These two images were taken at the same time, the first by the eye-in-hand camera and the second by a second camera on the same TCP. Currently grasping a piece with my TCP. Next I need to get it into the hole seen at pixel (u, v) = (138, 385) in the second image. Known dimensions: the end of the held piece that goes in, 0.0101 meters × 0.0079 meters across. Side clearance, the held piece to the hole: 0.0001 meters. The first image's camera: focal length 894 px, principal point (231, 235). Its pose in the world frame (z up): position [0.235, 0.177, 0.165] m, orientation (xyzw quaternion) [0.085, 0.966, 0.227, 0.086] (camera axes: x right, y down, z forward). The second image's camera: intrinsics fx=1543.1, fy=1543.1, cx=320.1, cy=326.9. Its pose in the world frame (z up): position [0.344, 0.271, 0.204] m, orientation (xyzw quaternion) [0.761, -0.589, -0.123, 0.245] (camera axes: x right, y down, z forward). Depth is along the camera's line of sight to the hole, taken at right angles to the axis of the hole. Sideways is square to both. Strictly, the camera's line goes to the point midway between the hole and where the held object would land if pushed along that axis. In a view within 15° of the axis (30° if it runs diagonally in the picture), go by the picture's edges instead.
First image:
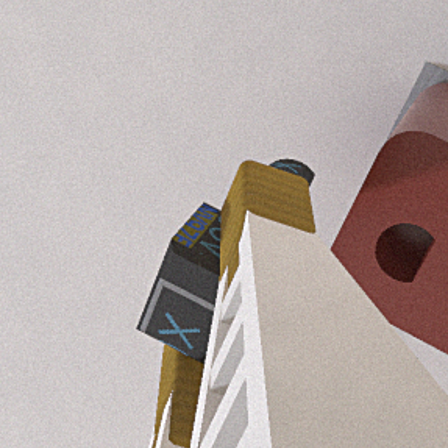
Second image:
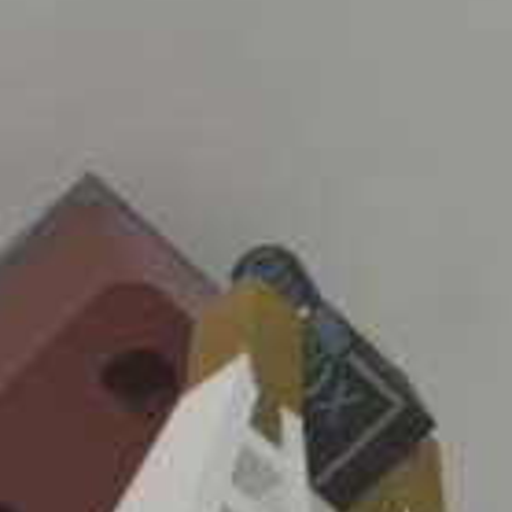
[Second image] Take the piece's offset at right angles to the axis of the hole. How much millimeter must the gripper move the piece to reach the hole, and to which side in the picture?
20.8 mm to the left

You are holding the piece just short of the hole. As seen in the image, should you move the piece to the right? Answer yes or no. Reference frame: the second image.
No

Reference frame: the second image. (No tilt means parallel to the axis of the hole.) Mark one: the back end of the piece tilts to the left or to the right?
left

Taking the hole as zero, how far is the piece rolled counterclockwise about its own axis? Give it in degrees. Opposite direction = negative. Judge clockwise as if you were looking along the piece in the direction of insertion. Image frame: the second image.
0

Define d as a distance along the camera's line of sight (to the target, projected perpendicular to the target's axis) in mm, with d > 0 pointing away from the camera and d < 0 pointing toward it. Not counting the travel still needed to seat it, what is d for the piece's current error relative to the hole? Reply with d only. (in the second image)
-5.0

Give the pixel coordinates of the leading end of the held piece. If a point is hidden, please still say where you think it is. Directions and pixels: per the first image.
(290, 187)

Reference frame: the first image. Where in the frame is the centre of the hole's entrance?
(406, 253)

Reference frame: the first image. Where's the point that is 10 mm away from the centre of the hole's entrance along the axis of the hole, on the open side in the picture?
(395, 278)

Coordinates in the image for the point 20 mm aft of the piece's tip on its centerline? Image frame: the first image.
(256, 236)

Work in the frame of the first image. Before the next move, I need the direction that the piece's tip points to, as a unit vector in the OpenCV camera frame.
[0.30, -0.40, 0.87]

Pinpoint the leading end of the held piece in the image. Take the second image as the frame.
(266, 280)

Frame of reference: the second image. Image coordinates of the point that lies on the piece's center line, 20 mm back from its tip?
(299, 343)

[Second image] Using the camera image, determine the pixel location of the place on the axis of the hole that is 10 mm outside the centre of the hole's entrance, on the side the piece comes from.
(151, 418)

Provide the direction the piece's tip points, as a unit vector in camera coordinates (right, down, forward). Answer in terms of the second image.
[-0.22, -0.39, 0.89]

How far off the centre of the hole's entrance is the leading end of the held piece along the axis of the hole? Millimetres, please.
1.7 mm

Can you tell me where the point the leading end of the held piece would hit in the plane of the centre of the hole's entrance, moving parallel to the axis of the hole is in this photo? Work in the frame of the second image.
(263, 276)

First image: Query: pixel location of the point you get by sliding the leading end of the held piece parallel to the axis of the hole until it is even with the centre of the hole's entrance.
(293, 184)

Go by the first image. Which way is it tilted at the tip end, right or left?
left

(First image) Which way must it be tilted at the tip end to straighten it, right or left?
right

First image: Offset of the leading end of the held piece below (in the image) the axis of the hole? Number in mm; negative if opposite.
-9.5

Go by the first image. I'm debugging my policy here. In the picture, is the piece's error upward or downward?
Upward
